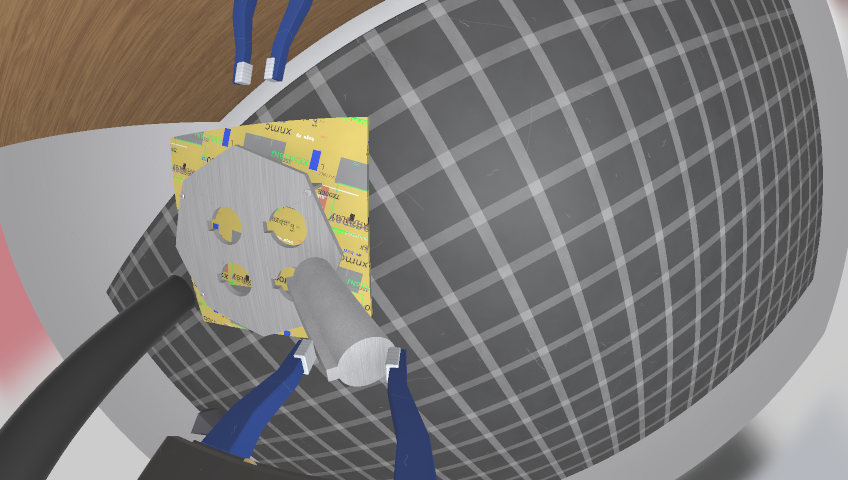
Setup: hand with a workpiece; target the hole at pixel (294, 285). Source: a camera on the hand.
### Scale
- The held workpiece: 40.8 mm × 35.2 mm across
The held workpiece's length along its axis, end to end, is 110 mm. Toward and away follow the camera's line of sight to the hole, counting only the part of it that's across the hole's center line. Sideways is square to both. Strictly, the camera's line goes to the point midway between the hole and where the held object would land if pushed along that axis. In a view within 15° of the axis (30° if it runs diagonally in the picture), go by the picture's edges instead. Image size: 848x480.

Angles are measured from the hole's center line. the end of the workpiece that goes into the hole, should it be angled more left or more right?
right
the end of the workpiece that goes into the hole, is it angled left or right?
left
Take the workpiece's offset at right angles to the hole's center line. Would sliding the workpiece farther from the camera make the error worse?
No
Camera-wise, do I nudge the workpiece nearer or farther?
farther
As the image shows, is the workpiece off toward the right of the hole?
Yes
